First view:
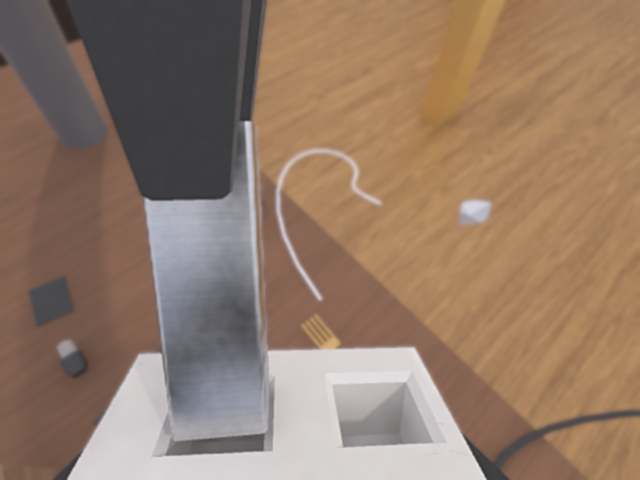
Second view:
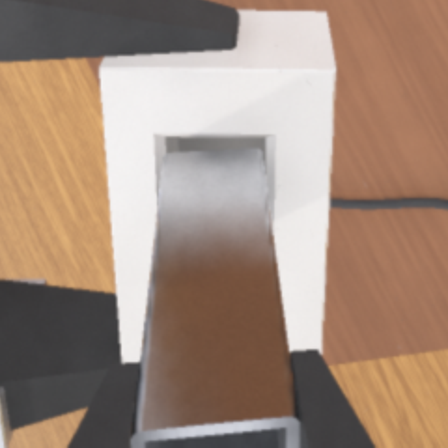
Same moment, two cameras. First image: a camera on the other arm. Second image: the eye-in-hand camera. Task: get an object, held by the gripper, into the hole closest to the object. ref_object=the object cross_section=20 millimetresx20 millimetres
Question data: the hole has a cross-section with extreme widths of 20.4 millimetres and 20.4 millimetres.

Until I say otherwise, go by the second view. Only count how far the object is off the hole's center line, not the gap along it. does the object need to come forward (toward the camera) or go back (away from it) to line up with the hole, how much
forward, 1.0 mm
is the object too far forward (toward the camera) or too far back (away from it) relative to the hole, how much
too far back, 1.0 mm
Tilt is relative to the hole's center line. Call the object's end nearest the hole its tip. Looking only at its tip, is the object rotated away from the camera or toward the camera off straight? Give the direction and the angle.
Away from the camera, 3°
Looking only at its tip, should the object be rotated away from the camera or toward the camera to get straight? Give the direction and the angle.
Toward the camera, 3°
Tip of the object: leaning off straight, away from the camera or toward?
Away
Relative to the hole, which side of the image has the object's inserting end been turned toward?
Left
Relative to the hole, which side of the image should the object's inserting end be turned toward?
Right
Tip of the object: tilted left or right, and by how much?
Left by 5°
